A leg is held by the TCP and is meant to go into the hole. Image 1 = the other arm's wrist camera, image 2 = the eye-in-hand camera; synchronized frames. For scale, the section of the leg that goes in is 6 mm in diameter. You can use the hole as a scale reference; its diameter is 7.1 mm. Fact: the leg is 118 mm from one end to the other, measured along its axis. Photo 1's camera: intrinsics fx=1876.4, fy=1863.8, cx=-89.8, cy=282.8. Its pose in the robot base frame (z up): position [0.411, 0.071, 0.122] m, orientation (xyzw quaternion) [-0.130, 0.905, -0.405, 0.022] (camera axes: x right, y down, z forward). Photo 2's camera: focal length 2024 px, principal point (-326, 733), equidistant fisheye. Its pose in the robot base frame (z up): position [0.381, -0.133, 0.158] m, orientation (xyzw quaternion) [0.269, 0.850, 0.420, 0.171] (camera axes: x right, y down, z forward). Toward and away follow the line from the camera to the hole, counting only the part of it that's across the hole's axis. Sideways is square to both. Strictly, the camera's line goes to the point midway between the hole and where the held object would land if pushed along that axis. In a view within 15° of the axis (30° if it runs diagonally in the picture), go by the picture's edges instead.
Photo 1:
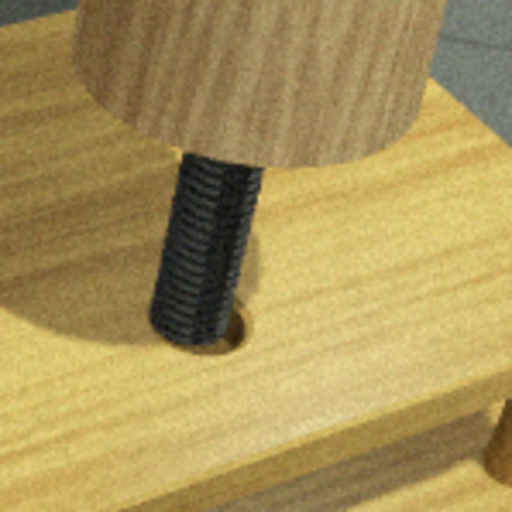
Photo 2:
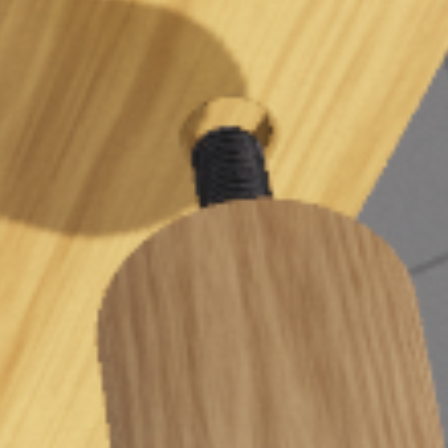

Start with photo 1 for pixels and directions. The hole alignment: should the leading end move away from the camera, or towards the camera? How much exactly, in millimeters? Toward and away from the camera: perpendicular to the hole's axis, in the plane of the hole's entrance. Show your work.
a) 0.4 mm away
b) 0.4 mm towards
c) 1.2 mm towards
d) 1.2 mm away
Photo 1: leading end at (187, 323), hole at (200, 318)
Photo 2: leading end at (227, 154), hole at (229, 137)
Let g be the gap along the axis, d the offset away from photo 1's camera, and s the offset to the right in photo 1
s ≈ -0.9 mm
In photo 1 it looks -0.6 mm out along the axis: 0.75 g + 0.67 d = -0.6
In photo 2 it looks 1.3 mm out along the axis: 0.61 g - 0.76 d - 0.22 s = 1.3
Solving: g = 0.3 mm, d = -1.2 mm
Answer: d
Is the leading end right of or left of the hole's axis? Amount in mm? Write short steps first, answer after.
Leading end at (187, 323), hole at (200, 318)
Gap along the axis ≈ 0.3 mm
Pushed straight in, it lands at (186, 326)
Its miss has a component of 11.7 px left
Scale that way ≈ 13.45 px/mm
Offset = 11.7 / 13.45 = 0.9 mm
Answer: left, 0.9 mm
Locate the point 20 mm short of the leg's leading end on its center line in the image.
(237, 100)
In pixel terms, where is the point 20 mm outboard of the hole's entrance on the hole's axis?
(249, 107)
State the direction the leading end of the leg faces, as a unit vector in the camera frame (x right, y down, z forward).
[-0.08, 0.78, 0.62]
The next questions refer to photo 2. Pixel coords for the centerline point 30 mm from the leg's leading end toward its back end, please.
(269, 398)
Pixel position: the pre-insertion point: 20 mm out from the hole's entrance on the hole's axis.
(265, 301)
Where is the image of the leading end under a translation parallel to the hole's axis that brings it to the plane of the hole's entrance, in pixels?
(226, 151)
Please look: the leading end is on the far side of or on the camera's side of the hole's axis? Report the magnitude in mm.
far side, 1.4 mm
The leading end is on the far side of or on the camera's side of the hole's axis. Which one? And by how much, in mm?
far side, 1.4 mm
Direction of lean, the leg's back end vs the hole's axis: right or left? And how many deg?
left, 1°
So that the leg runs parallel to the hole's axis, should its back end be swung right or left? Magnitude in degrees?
right, 1°
